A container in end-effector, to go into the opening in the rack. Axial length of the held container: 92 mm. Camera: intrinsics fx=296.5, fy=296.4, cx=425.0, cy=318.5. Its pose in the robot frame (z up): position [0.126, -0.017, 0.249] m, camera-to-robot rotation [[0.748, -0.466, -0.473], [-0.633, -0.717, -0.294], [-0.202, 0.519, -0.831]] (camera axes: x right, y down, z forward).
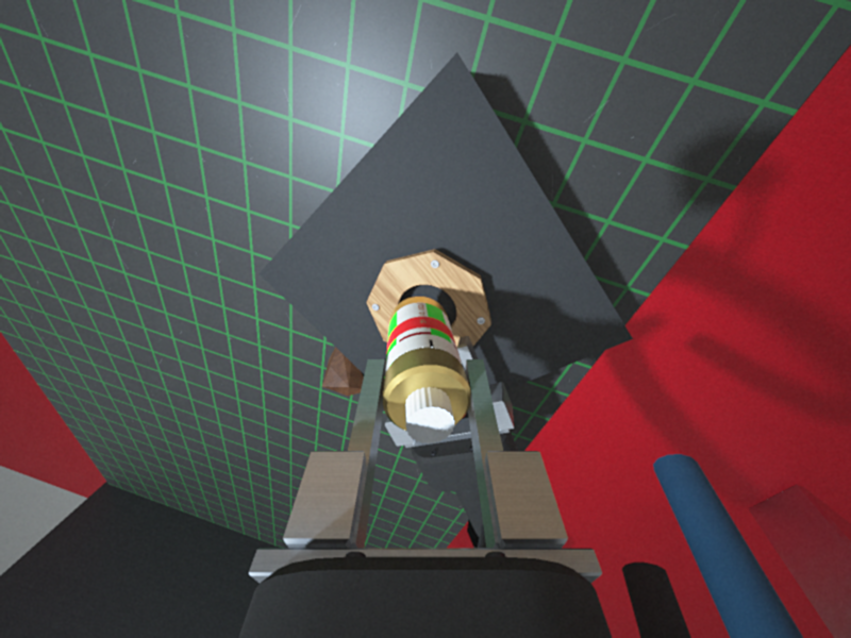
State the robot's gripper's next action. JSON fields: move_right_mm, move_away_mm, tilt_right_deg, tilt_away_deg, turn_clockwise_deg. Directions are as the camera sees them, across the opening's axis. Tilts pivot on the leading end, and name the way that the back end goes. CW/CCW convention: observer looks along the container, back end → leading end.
{"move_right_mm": 2.6, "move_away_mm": 6.7, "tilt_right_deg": -13, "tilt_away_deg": 11, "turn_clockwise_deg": 0}
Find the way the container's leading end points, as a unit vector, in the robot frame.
[-0.27, 0.10, -0.96]
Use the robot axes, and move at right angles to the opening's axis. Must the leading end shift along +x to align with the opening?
No
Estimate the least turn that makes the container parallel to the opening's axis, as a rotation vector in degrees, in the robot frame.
[-6, -16, 0]
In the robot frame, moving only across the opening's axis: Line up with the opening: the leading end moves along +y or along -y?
-y
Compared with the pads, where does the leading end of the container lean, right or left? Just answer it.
Left
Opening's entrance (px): x=426, y=312
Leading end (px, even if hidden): x=418, y=322
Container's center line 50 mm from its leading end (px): x=423, y=365
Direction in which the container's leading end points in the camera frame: [-0.07, -0.44, 0.90]
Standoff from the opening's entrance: 26.5 mm
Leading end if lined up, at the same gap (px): x=419, y=331
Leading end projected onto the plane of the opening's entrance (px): x=426, y=303
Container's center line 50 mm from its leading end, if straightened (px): x=397, y=371
